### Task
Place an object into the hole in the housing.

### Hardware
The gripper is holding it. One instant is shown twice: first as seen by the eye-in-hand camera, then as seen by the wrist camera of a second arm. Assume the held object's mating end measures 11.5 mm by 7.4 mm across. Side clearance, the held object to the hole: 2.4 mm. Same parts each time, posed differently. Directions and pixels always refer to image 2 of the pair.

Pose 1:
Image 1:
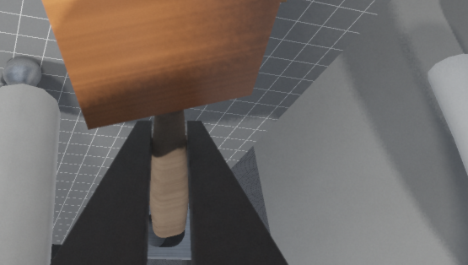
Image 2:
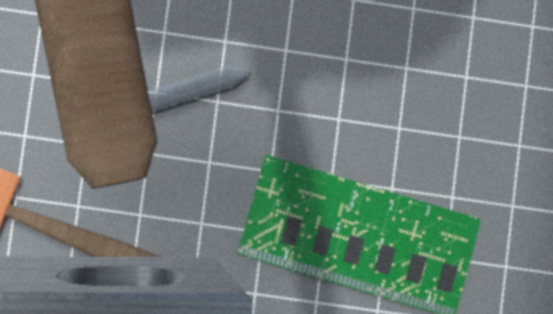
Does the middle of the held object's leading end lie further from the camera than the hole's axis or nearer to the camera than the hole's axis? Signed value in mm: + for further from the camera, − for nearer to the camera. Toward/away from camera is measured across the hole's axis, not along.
0.1
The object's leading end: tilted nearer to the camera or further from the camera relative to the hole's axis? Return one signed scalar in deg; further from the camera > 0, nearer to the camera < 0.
-9
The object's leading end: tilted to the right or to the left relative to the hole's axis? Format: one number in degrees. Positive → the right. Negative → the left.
12
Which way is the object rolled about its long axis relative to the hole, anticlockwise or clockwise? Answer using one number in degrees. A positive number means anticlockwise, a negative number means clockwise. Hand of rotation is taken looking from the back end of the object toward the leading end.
13
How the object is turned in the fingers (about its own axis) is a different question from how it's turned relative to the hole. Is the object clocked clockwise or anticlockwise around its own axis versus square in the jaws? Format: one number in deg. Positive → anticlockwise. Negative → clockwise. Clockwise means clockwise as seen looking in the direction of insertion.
13

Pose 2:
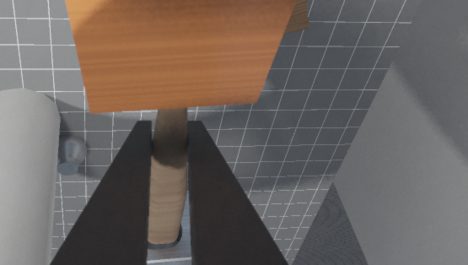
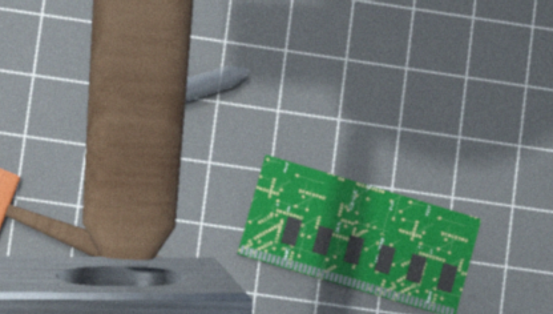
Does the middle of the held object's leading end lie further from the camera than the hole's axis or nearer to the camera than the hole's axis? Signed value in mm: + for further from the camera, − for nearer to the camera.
-2.1
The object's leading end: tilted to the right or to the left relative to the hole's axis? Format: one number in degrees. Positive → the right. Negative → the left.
-2
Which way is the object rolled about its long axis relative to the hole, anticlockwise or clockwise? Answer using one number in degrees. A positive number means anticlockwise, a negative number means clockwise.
0
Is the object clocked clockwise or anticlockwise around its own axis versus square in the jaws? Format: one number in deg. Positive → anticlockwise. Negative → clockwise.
5

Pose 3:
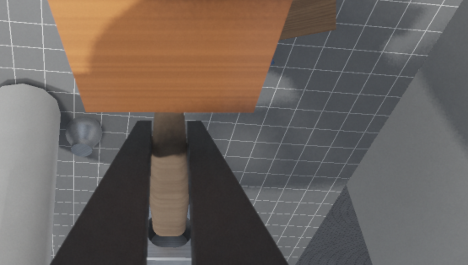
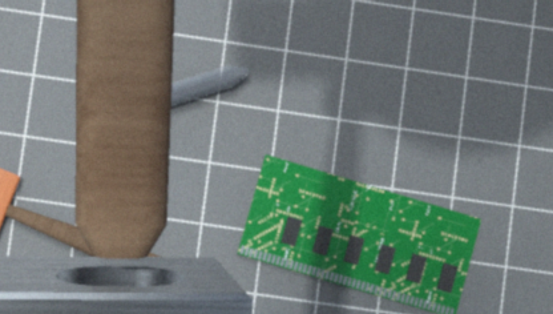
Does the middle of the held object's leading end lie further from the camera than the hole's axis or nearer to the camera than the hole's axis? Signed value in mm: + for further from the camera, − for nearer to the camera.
0.0
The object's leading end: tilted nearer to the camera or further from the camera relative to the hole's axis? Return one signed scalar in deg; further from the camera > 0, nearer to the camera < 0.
0
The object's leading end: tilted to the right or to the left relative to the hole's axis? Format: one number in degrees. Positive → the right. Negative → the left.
0
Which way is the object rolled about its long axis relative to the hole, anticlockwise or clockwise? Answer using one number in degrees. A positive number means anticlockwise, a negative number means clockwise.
0
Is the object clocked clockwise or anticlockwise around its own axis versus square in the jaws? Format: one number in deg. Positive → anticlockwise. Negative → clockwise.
0

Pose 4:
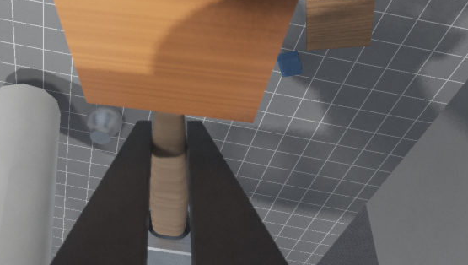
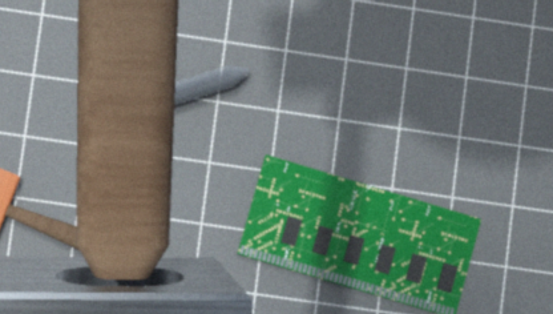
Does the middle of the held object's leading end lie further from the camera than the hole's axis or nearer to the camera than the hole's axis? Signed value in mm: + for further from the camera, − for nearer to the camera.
-2.0
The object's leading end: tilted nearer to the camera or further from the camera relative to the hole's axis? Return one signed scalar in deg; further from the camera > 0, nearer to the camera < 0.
0
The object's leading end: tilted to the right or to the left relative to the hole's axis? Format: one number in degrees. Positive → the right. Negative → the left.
0
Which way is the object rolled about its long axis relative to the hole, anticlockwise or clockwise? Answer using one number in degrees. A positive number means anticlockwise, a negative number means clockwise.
0
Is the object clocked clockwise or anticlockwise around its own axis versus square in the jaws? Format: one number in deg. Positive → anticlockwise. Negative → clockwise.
-7
